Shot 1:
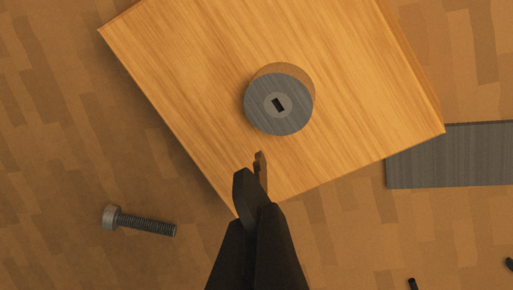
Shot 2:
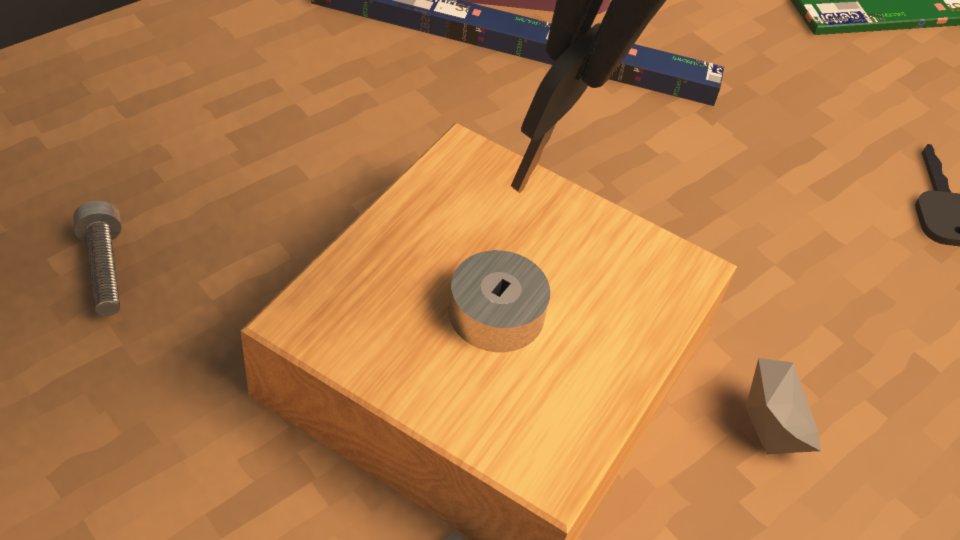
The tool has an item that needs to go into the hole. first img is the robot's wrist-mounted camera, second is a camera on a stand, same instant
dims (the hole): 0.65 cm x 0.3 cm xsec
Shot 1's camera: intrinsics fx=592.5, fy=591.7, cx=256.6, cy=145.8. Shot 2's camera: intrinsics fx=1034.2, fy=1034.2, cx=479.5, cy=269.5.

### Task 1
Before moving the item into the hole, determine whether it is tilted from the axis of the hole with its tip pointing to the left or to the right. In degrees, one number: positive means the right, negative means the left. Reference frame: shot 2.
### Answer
-9
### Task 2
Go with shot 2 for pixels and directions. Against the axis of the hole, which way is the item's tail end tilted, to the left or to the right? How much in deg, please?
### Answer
Right, 9°
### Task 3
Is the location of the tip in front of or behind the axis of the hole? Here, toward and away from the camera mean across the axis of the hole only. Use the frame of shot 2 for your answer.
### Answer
Behind
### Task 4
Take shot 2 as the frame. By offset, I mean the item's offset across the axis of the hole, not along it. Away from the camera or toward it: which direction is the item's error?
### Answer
Away from the camera.
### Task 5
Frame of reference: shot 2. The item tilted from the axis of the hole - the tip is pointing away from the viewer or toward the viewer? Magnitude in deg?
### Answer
Away, 6°
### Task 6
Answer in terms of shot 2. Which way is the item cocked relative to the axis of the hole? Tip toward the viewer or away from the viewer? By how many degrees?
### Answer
Away, 6°
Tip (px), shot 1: (259, 153)
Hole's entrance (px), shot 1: (277, 105)
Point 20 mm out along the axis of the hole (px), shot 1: (270, 127)
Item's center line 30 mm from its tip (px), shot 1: (259, 195)
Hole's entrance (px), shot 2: (501, 287)
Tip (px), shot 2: (517, 189)
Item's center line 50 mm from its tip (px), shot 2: (577, 58)
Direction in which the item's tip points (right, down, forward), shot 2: [-0.24, 0.52, 0.82]
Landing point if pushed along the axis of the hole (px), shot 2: (499, 285)
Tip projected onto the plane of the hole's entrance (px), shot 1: (276, 105)
